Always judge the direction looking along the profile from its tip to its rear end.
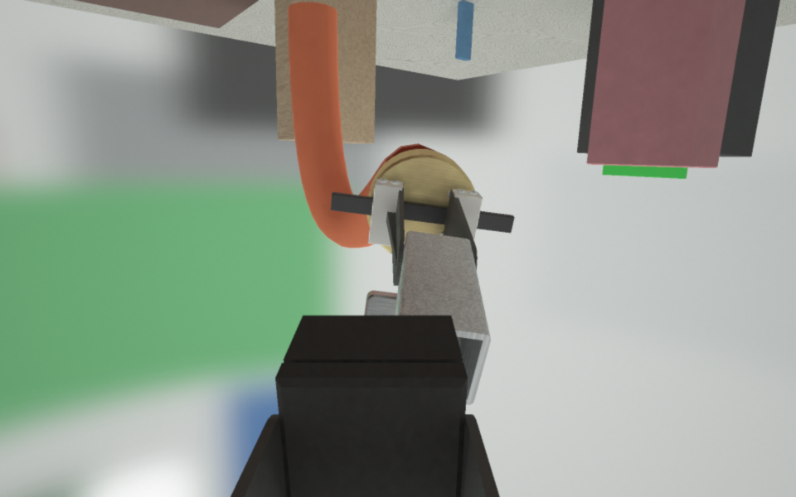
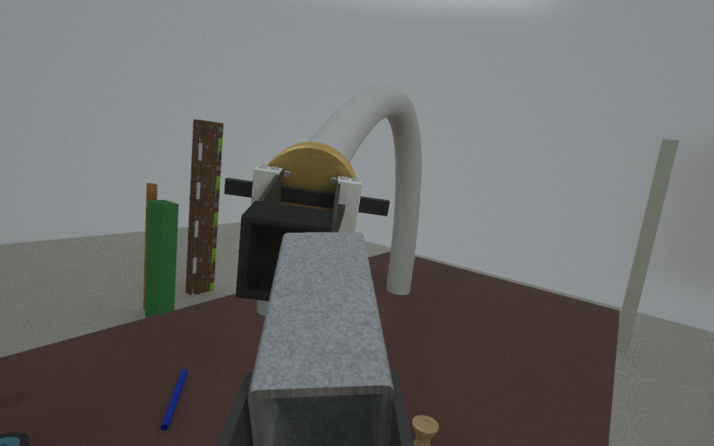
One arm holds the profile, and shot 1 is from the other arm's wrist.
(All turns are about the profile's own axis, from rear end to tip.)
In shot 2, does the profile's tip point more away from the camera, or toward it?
away
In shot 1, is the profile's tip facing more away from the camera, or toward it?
toward
